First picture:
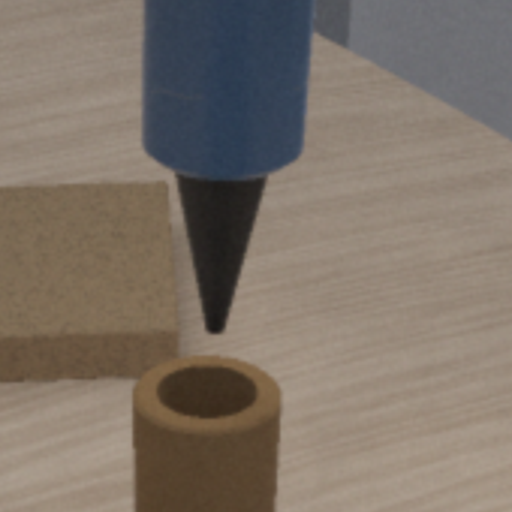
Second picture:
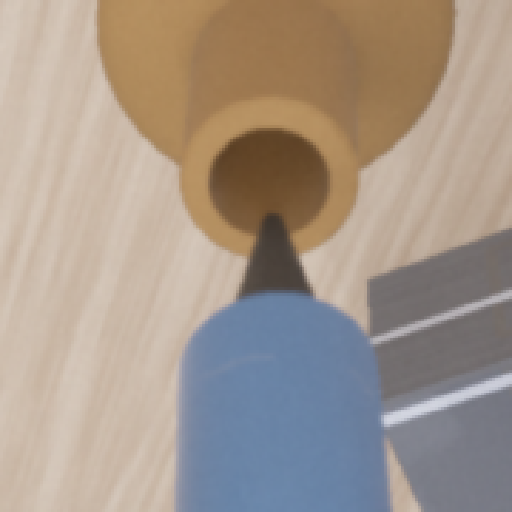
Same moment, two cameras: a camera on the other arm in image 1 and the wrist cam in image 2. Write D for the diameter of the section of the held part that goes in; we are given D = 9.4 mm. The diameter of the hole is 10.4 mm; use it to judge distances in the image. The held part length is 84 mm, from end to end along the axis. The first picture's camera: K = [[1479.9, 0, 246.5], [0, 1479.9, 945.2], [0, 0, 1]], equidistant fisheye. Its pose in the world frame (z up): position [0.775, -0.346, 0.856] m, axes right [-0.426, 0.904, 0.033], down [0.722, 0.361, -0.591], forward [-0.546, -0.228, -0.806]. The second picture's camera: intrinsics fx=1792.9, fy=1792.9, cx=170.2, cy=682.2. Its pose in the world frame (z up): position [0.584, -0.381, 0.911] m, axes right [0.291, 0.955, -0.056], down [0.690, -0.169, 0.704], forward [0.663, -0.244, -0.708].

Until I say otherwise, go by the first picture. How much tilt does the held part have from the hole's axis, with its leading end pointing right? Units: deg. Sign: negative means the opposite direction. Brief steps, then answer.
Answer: Leading end at [215, 329]
30 mm back along its center line: [226, 53]
If it were straight, that would be at [222, 49]
The difference has a component of 4.2 px right
At about 11.45 px/mm, that's 4.2 / 11.45 = 0.4 mm
Its tail end leans asin(0.4 / 30) = 1° that way, so its leading end points left
Answer: -1
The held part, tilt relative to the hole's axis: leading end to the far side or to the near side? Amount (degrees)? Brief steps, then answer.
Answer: If it were straight, the held part would be seen about 60° from end-on
It's seen about 58° from end-on
Its tail end leans 60 - 58 = 2° to the near side, so its leading end points to the far side
Answer: Far side, 2°
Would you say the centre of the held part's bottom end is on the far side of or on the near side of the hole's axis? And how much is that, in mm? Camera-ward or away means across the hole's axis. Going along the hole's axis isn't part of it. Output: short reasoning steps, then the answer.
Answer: The first picture: leading end at [215, 329], hole at [207, 391]
The second picture: leading end at [272, 223], hole at [269, 184]
Let g be the gap along the axis, d the offset away from the first picture's camera, and s the offset to the right in the first picture
s ≈ 0.7 mm
In the first picture it looks 6.2 mm out along the axis: 0.85 g + 0.53 d = 6.2
In the second picture it looks 3.1 mm out along the axis: 0.49 g - 0.65 d - 0.59 s = 3.1
Solving: g = 7.3 mm, d = 0.1 mm
Answer: Far side, 0.1 mm
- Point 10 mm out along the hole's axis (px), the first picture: [208, 307]
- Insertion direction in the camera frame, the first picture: [-0.03, 0.59, 0.81]
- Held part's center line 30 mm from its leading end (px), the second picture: [280, 455]
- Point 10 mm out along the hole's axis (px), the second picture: [267, 246]
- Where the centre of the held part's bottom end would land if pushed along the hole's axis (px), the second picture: [274, 178]
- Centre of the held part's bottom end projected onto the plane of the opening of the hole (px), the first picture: [213, 390]
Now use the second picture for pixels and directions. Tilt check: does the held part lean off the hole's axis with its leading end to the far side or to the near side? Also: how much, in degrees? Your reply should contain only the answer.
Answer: Near side, 1°
